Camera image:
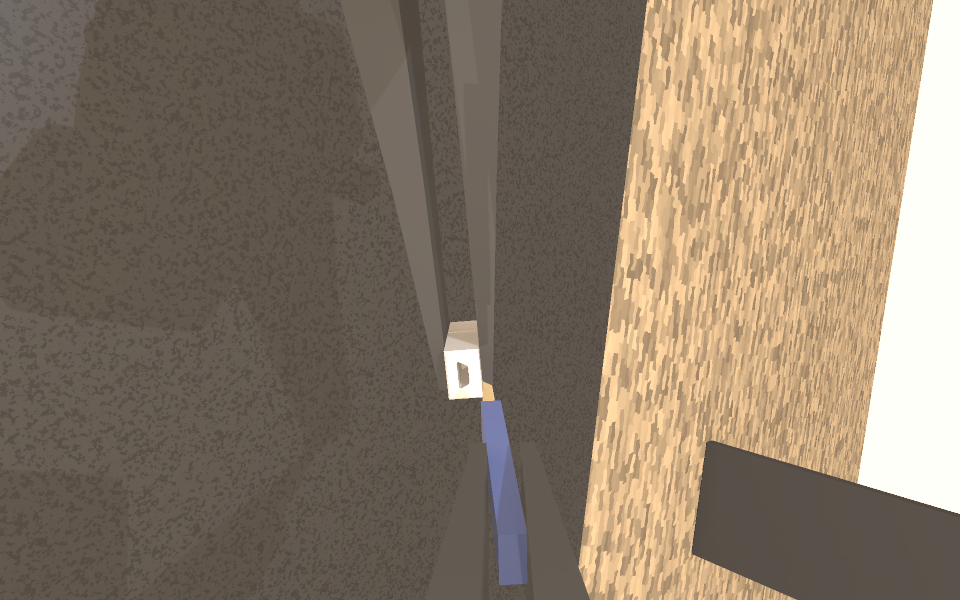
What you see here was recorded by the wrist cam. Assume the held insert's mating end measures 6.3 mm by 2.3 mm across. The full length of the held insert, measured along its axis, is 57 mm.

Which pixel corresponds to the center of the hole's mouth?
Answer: [463, 375]

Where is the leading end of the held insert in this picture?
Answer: [487, 394]

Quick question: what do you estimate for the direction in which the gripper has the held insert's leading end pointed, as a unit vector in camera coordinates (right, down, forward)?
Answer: [-0.05, -0.26, 0.96]

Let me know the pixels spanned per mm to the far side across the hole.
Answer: 4.0

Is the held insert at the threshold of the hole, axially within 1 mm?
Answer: no

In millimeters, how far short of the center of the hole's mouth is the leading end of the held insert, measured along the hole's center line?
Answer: 7.2 mm

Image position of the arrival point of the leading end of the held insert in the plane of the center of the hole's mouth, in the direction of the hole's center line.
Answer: [487, 381]

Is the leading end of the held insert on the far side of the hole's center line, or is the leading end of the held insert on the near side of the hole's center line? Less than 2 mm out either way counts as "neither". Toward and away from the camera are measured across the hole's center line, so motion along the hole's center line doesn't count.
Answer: neither

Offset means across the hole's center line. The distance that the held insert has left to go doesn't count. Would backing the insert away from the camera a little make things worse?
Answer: Yes

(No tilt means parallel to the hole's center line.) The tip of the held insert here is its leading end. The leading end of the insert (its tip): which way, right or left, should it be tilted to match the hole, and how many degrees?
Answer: Right, 4°

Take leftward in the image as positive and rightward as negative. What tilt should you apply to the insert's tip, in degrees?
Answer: -4°

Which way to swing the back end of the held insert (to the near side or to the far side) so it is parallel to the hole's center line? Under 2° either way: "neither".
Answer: neither

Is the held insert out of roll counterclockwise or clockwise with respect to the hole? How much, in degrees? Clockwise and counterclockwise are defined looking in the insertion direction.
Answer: clockwise, 3°
